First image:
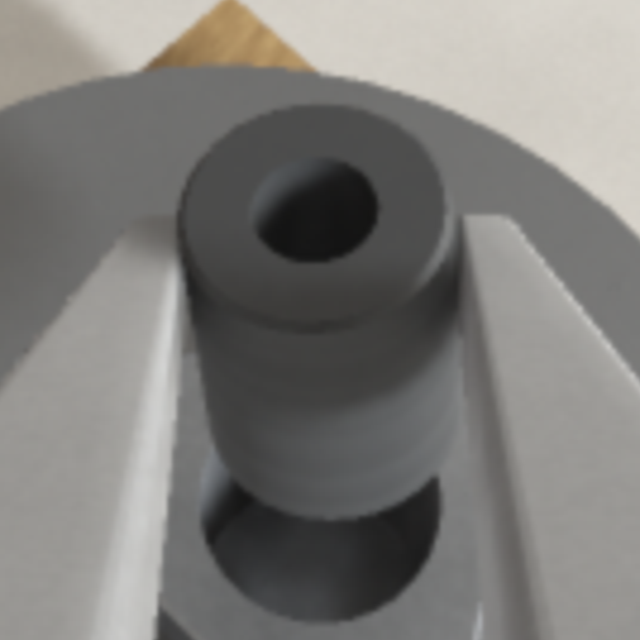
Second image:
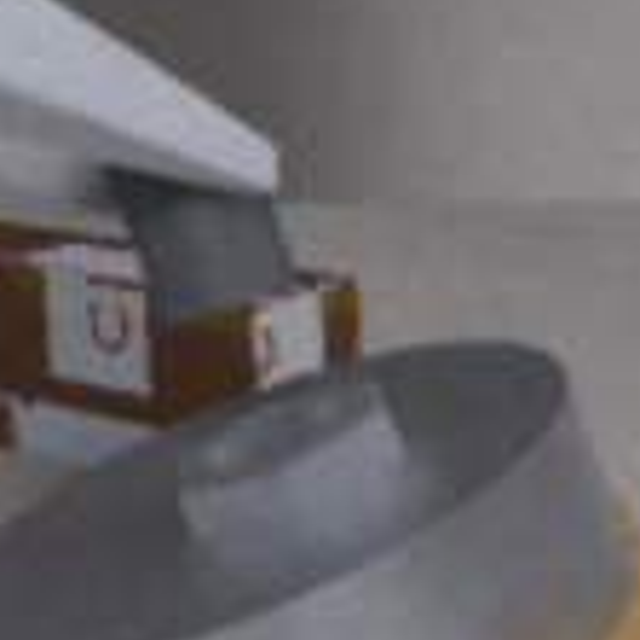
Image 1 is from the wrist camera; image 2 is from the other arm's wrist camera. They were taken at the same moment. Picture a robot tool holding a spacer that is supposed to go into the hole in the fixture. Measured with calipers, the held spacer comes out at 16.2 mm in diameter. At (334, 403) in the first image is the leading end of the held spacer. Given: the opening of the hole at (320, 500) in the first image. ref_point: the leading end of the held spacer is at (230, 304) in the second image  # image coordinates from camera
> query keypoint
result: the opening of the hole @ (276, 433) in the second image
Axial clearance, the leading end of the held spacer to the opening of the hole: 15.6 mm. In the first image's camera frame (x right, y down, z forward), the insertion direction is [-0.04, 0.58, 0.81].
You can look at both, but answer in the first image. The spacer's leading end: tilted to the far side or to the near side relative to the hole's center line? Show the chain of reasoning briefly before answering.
Leading end at (334, 403)
20 mm back along its center line: (315, 216)
If it were straight, that would be at (349, 273)
The difference has a component of 55.5 px to the far side
At about 16.11 px/mm, that's 55.5 / 16.11 = 3.4 mm
Its tail end leans asin(3.4 / 20) = 10° that way, so its leading end points to the near side
Final answer: Near side
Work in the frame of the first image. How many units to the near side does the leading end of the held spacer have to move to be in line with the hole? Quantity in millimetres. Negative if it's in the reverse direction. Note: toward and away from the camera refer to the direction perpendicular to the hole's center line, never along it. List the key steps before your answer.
The first image: leading end at (334, 403), hole at (320, 500)
The second image: leading end at (230, 304), hole at (276, 433)
Let g be the gap along the axis, d the offset away from the first image's camera, and s the offset to the right in the first image
s ≈ 0.2 mm
In the first image it looks 6.0 mm out along the axis: 0.33 g + 0.94 d = 6.0
In the second image it looks 15.1 mm out along the axis: 0.96 g + 0.16 d - 0.22 s = 15.1
Solving: g = 15.6 mm, d = 0.9 mm
Final answer: 0.9
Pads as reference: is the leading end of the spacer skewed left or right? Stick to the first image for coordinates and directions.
Right
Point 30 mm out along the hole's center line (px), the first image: (340, 325)
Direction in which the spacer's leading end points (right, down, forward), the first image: [0.06, 0.72, 0.69]
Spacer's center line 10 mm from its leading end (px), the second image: (200, 218)
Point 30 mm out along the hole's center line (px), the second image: (172, 189)
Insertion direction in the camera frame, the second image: [0.37, 0.82, 0.44]
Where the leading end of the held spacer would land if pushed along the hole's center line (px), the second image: (283, 429)
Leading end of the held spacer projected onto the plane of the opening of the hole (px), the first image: (325, 488)
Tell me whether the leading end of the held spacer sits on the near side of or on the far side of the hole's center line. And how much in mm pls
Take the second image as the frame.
Far side, 0.3 mm
